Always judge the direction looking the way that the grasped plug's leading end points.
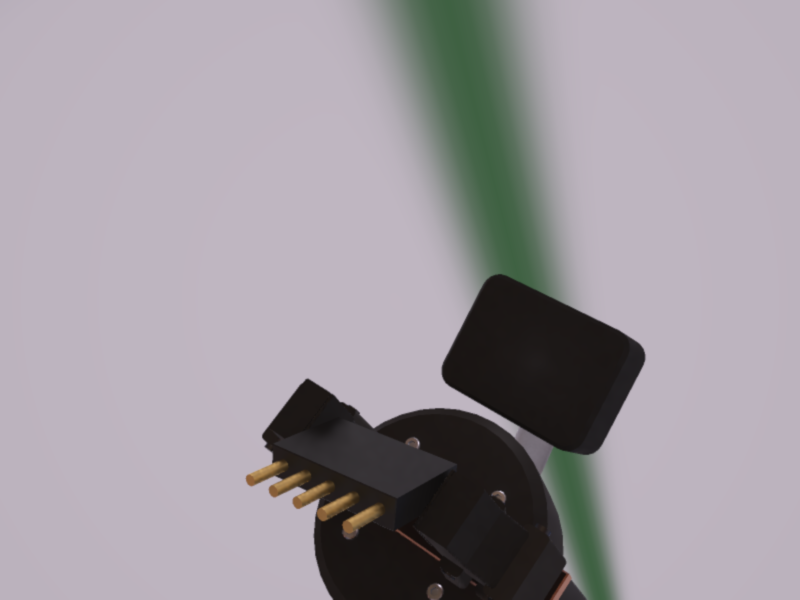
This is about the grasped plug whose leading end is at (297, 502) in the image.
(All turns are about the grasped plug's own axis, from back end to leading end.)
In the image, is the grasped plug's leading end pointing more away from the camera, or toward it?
toward
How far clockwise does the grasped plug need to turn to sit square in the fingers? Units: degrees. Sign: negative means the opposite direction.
-10.1
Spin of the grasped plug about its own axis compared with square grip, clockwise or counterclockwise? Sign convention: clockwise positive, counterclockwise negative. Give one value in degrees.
10.1
